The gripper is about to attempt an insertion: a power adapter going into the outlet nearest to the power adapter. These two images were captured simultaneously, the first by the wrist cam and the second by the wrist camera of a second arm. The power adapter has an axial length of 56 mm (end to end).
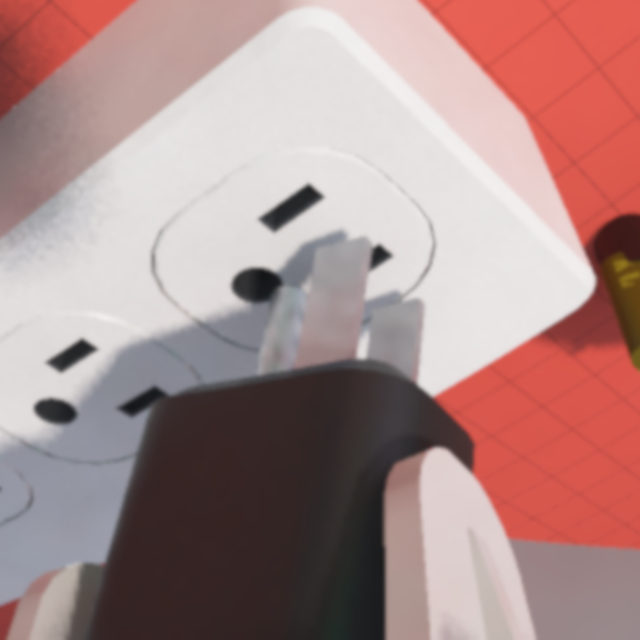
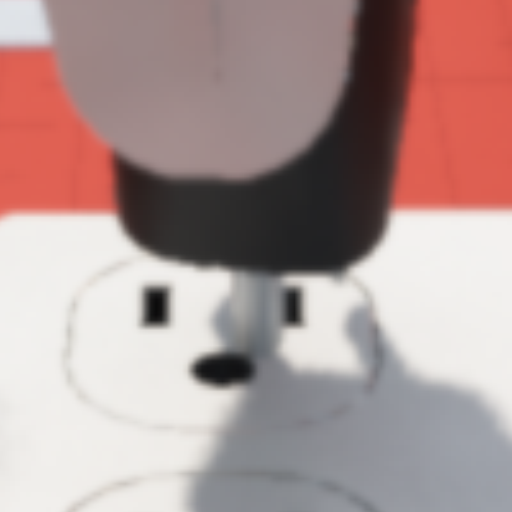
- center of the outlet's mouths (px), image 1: [293, 260]
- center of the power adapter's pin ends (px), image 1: [334, 284]
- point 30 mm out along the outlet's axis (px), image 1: [311, 470]
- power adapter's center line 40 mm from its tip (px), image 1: [276, 612]
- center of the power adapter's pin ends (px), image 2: [266, 296]
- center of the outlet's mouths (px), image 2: [222, 335]
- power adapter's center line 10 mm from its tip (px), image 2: [267, 220]
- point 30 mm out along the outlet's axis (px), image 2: [220, 38]
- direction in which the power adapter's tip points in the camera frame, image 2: [0.02, 0.60, 0.80]
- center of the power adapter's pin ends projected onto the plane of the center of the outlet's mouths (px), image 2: [266, 320]
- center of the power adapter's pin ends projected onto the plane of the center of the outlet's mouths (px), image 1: [332, 268]

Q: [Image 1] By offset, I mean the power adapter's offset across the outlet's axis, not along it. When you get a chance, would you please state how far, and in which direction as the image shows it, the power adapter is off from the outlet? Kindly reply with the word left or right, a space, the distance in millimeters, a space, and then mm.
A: right 4.4 mm

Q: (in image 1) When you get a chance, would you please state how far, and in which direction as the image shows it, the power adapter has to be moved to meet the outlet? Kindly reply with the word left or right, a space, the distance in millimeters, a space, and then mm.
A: left 4.4 mm

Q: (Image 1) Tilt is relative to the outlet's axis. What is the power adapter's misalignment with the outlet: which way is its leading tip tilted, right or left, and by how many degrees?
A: Right, 13 degrees

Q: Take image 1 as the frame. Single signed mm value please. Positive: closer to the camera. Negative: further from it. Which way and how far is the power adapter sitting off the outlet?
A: -1.9

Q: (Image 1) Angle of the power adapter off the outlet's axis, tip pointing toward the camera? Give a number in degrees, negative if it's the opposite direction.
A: +9

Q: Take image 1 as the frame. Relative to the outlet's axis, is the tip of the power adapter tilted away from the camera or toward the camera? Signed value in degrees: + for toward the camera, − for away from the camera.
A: +9

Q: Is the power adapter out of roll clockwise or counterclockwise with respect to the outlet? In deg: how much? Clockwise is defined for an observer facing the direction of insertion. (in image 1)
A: clockwise, 9°

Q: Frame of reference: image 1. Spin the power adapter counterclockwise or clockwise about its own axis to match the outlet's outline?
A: counterclockwise

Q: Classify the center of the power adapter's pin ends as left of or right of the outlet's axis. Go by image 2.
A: right

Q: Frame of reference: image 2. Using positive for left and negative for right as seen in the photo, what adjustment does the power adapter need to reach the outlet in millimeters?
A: +4.1 mm
